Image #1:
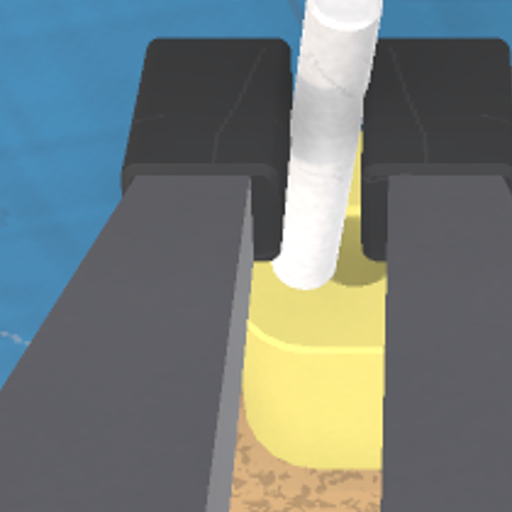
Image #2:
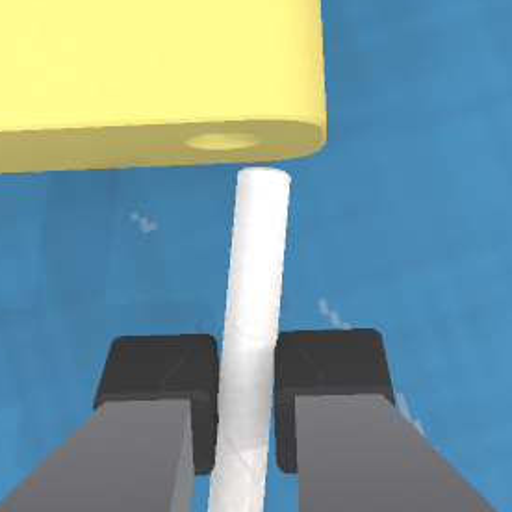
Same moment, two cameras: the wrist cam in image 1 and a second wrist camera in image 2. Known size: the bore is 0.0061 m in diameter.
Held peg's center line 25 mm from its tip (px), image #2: (239, 456)
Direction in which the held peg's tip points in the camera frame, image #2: [0.10, -0.97, 0.20]

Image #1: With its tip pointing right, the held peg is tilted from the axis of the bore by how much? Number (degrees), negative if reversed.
-7.1

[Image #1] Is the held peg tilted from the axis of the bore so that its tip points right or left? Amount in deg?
Left, 7.1°

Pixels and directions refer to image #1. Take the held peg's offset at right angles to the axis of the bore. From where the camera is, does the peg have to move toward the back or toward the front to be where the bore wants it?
back
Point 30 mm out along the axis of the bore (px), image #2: (237, 475)
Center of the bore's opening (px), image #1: (355, 245)
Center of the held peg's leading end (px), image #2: (264, 171)
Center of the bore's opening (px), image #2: (224, 141)
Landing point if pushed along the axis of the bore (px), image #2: (262, 130)
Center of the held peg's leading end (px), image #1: (303, 264)
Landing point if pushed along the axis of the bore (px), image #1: (305, 291)

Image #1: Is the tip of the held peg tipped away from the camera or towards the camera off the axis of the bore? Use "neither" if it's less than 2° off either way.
neither
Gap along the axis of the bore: 3.7 mm
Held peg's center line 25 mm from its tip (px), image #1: (336, 55)

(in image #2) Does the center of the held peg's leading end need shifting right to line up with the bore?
No

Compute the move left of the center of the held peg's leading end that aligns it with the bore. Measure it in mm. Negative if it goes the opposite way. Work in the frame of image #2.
+3.5

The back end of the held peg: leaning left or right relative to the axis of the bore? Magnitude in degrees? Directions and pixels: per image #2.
Left, 7.2°
